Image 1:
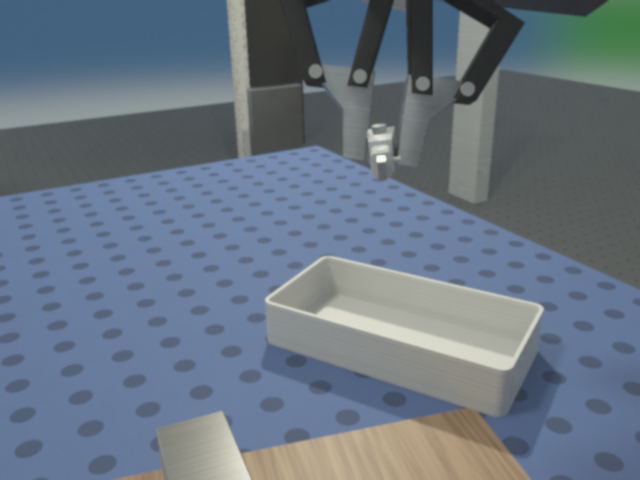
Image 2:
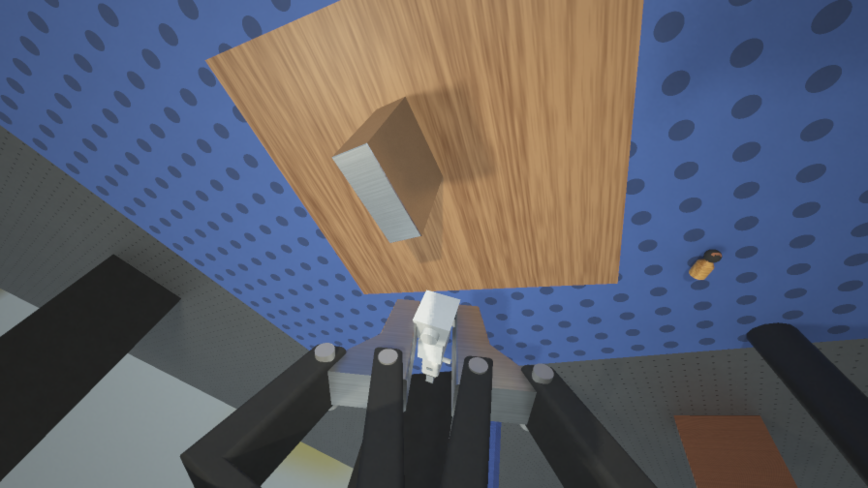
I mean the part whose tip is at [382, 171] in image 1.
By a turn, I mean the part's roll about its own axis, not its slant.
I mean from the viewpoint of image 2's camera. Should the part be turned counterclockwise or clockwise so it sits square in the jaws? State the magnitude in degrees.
14 degrees counterclockwise
